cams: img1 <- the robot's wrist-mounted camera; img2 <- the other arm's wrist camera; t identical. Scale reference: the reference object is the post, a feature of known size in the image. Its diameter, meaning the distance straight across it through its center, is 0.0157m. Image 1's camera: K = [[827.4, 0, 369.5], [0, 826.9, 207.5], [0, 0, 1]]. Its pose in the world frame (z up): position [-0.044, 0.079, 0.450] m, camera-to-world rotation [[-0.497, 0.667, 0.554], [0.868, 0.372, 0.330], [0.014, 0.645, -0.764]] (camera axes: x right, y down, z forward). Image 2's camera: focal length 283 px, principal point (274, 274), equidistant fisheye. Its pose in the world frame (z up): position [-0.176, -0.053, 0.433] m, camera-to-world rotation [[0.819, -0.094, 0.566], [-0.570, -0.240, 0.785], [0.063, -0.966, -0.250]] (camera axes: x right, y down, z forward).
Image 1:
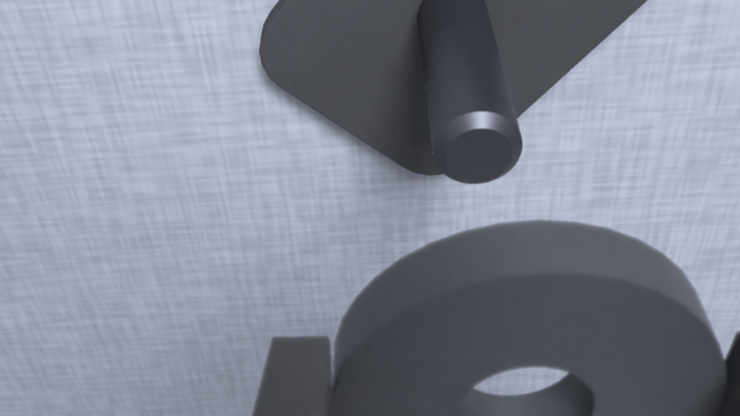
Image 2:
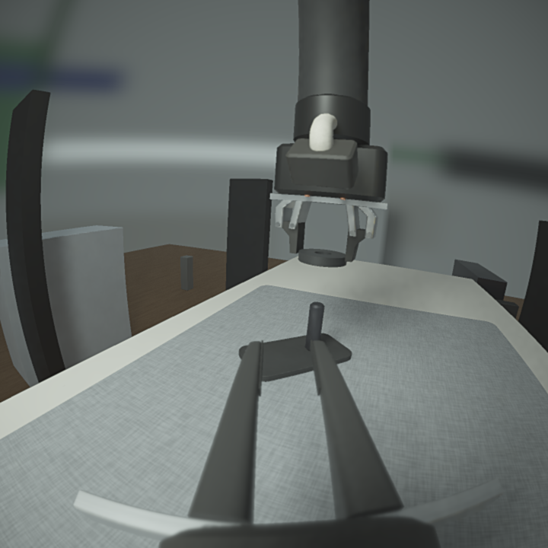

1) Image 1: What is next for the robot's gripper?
It's lined up and straight, so slide it straight on.
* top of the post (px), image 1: (479, 156)
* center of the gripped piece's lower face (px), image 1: (515, 355)
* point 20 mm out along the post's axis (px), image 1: (493, 233)
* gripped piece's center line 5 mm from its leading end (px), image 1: (521, 386)
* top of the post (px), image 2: (317, 303)
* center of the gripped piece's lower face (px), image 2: (322, 261)
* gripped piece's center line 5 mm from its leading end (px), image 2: (322, 256)
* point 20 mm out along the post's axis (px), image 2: (319, 285)
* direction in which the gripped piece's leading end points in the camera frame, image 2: [-0.06, 0.97, 0.25]
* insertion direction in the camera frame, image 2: [-0.06, 0.97, 0.25]
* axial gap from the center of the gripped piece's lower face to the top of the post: 44.1 mm
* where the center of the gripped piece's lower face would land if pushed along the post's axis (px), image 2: (317, 303)
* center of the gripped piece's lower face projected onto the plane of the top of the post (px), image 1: (477, 156)
